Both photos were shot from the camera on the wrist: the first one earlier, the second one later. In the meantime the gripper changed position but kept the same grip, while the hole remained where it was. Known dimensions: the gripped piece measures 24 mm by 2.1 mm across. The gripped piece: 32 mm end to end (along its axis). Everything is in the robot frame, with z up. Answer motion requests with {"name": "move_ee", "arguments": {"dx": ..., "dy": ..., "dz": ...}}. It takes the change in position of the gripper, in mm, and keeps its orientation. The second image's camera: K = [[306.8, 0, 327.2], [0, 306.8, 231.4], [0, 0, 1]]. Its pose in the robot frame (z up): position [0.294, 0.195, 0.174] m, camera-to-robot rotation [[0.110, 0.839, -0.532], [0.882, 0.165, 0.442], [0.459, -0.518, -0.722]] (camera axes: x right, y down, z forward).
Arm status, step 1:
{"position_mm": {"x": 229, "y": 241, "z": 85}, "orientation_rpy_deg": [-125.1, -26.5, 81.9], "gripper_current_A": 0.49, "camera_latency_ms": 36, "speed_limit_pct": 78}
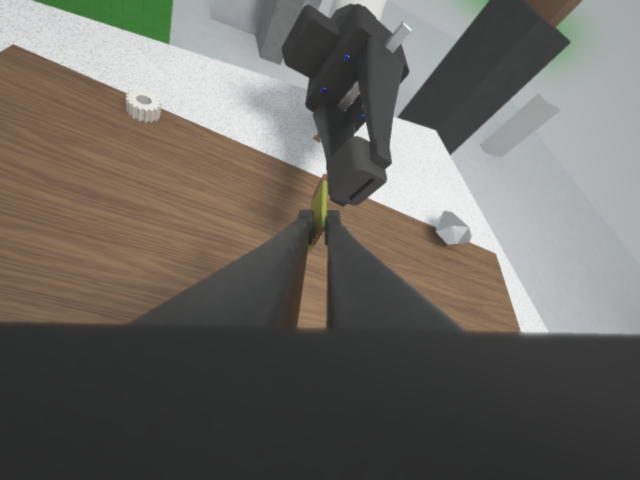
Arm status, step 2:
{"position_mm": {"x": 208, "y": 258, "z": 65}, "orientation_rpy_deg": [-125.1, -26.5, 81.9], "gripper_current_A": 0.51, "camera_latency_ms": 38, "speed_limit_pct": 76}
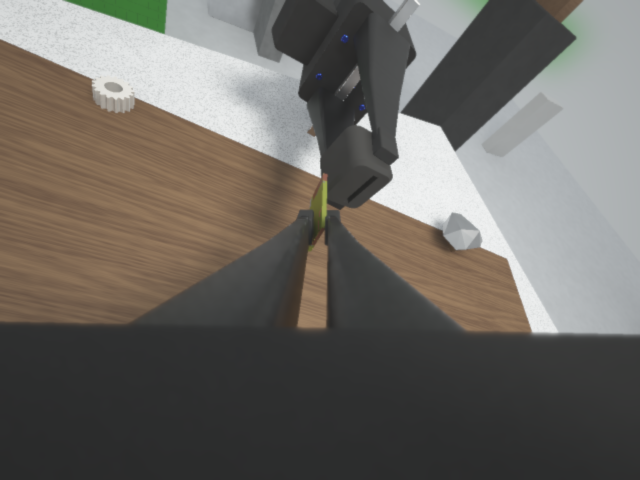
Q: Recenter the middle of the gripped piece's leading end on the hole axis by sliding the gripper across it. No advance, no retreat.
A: {"name": "move_ee", "arguments": {"dx": 1, "dy": 22, "dz": 7}}

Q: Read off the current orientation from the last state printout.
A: [-125.1, -26.5, 81.9]

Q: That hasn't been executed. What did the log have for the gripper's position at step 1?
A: {"x": 229, "y": 241, "z": 85}
